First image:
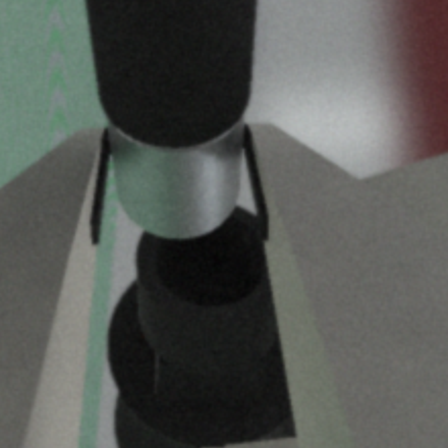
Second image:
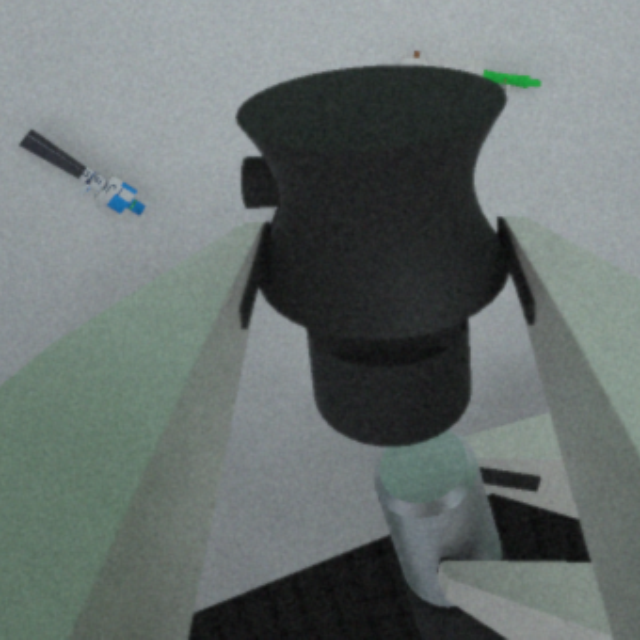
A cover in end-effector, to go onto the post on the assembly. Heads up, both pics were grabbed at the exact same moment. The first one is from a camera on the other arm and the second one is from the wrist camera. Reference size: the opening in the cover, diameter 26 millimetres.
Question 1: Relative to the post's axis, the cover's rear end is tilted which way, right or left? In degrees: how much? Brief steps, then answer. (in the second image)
Leading end at (391, 385)
50 mm back along its center line: (375, 173)
If it were straight, that would be at (328, 181)
The difference has a component of 47.2 px right
At about 5.06 px/mm, that's 47.2 / 5.06 = 9.3 mm
Its rear end leans asin(9.3 / 50) = 11° that way, so its leading end points left
Final answer: 11° right

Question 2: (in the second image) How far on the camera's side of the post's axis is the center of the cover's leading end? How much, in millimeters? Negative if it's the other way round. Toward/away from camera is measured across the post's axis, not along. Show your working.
The second image: leading end at (391, 385), post at (422, 462)
The first image: leading end at (209, 255), post at (177, 186)
Let g be the gap along the axis, d the offset away from the second image's camera, and s the offset to the right in the second image
s ≈ -1.4 mm
In the second image it looks 15.6 mm out along the axis: 0.7 g + 0.72 d = 15.6
In the first image it looks 6.6 mm across the axis (right is positive): -0.98 d - 0.18 s = 6.6
Solving: g = 28.9 mm, d = -6.5 mm
Final answer: 6.5
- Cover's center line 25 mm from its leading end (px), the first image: (208, 323)
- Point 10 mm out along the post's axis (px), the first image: (178, 212)
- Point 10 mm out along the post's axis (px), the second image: (412, 429)
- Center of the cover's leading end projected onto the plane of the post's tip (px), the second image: (423, 487)
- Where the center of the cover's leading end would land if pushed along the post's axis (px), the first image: (210, 184)
